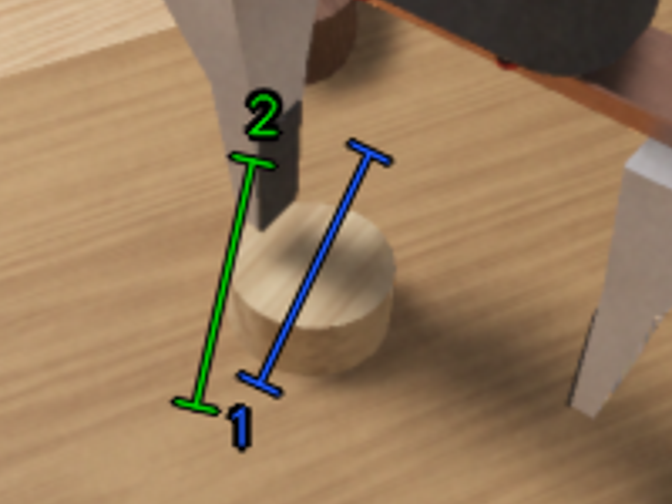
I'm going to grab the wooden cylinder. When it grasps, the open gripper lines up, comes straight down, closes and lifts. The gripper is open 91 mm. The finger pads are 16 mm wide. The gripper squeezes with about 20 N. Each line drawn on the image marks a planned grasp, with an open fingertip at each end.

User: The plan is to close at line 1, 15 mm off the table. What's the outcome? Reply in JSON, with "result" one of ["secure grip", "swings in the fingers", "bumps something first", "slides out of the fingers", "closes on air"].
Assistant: {"result": "secure grip"}
